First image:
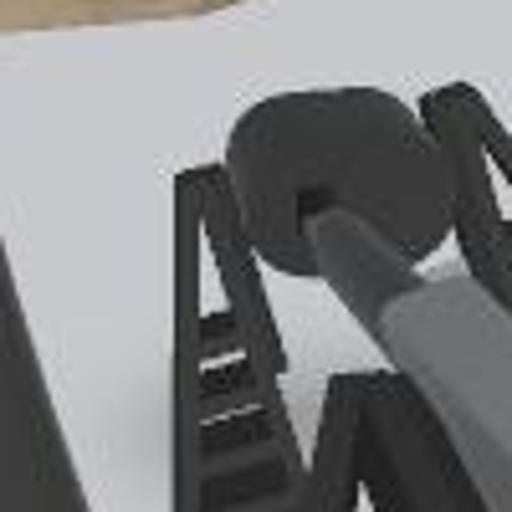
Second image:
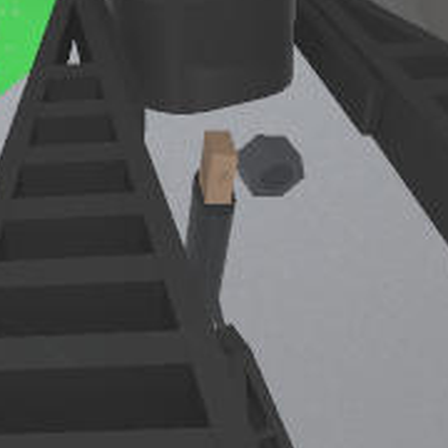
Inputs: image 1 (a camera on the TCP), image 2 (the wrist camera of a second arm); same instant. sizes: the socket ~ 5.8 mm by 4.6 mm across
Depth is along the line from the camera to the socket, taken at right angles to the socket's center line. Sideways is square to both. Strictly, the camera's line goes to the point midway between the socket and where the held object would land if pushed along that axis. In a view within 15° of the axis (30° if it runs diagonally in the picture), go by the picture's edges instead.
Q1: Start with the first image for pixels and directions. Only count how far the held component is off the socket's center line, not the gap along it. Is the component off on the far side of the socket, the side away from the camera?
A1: No
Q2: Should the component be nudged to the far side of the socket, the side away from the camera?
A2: Yes
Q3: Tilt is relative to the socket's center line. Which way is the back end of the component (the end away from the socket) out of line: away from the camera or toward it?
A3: Toward it
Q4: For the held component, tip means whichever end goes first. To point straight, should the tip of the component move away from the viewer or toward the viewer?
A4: toward
